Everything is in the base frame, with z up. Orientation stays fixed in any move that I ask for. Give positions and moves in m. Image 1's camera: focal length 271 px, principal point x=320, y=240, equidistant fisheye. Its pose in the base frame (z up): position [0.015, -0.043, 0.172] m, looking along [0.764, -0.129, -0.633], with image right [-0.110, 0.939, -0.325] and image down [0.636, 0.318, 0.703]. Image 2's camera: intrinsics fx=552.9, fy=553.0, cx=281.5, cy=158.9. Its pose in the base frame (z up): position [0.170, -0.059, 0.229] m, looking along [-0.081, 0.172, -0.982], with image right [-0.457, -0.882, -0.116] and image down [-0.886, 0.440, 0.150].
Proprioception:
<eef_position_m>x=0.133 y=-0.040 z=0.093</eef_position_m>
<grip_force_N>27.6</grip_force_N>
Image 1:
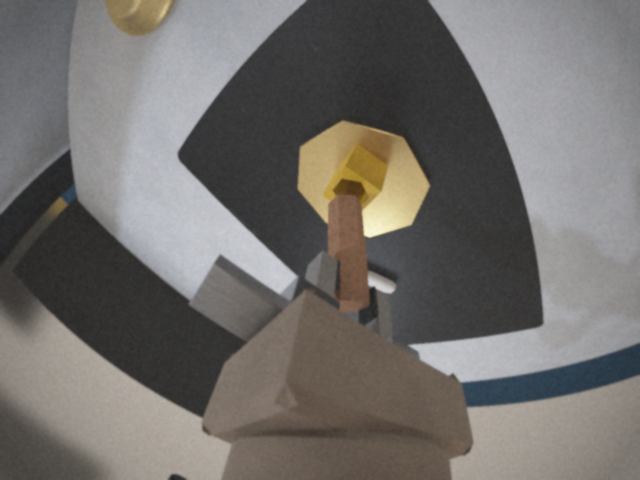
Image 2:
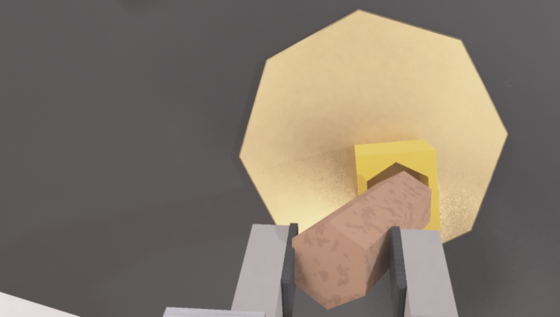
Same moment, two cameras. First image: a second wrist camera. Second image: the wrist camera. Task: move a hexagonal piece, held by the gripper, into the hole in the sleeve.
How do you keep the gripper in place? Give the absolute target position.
x=0.133 y=-0.040 z=0.093

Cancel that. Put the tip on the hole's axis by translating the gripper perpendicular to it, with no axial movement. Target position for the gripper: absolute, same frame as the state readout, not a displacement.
x=0.133 y=-0.039 z=0.093
